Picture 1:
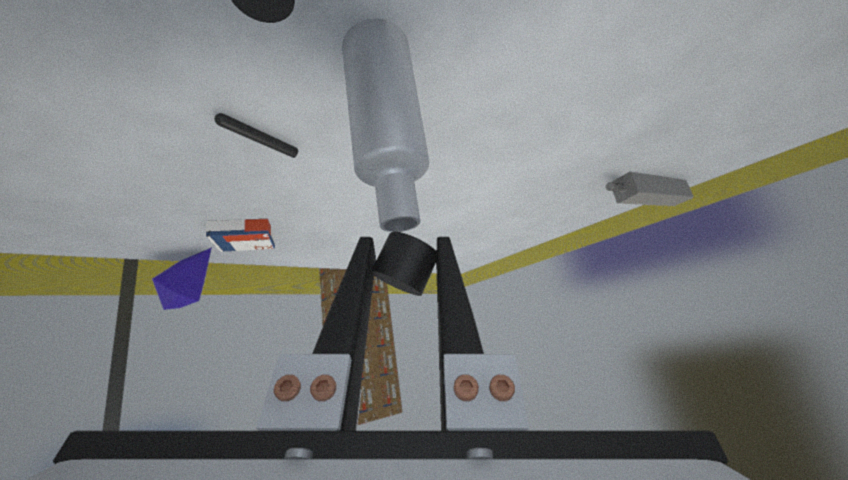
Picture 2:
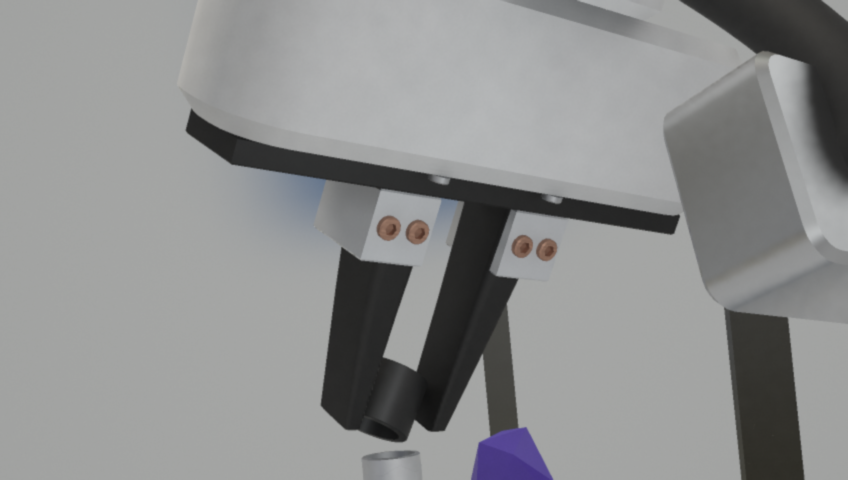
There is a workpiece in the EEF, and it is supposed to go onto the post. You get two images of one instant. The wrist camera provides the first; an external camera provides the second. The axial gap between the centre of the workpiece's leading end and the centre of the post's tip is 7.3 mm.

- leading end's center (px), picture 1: [414, 244]
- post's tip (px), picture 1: [400, 225]
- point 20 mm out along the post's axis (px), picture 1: [408, 279]
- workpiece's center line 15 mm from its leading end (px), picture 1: [396, 282]
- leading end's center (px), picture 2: [370, 426]
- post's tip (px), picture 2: [390, 454]
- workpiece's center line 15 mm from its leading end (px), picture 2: [391, 372]
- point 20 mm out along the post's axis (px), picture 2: [383, 374]
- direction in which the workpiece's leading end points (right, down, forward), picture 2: [-0.34, 0.86, -0.37]
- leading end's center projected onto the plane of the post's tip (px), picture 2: [373, 456]
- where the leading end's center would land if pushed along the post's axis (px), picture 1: [411, 225]

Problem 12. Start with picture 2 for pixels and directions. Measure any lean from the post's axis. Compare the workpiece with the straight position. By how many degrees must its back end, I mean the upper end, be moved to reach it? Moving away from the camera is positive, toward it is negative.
-20.3°

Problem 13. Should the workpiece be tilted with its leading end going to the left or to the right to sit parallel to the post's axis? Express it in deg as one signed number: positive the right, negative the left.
25.8

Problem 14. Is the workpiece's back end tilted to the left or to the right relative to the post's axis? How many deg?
right, 25.8°
